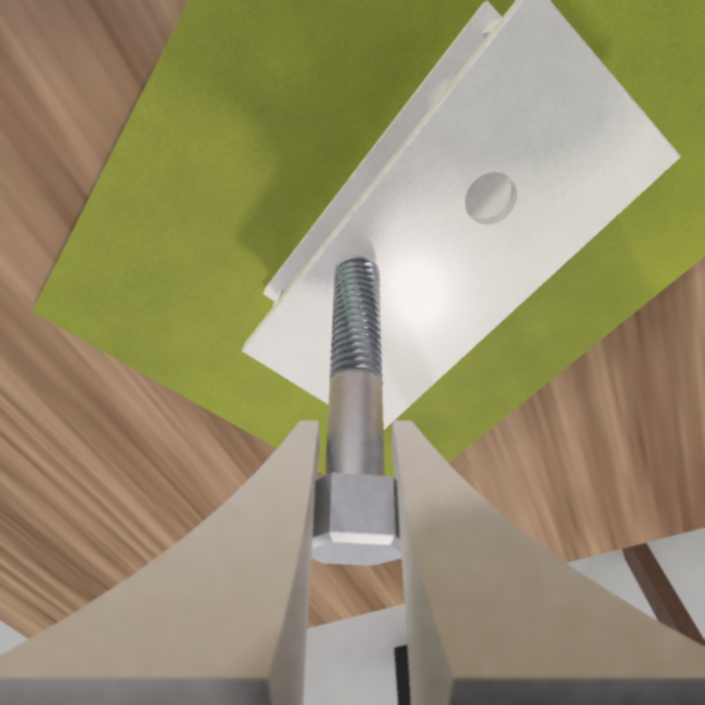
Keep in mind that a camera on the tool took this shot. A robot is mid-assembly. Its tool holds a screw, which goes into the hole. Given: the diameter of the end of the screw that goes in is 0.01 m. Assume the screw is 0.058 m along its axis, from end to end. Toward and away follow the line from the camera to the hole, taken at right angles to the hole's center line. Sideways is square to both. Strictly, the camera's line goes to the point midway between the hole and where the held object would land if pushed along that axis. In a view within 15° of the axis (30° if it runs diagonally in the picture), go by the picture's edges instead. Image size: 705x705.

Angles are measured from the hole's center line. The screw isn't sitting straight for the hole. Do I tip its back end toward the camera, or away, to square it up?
Toward
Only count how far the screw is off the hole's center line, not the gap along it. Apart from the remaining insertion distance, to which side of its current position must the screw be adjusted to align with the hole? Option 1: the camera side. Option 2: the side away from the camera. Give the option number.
1
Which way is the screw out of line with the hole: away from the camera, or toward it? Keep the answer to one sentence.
It is out of line away from the camera.
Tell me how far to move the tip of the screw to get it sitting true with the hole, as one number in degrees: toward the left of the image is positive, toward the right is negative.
10°
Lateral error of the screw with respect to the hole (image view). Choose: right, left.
Left
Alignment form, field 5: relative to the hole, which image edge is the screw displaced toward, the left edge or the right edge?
Left edge
